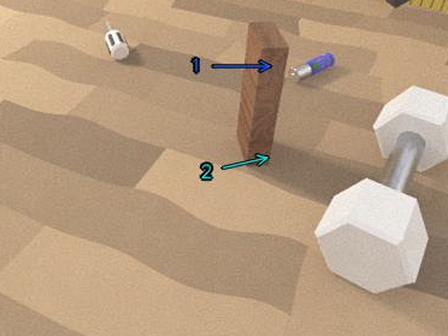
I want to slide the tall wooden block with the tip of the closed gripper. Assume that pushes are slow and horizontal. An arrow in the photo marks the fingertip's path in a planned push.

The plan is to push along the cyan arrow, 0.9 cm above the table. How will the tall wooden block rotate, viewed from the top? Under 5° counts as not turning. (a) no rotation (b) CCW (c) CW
b

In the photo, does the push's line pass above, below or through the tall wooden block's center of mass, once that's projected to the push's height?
Below it

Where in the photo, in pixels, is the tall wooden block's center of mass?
[259, 97]

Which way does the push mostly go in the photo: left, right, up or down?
right
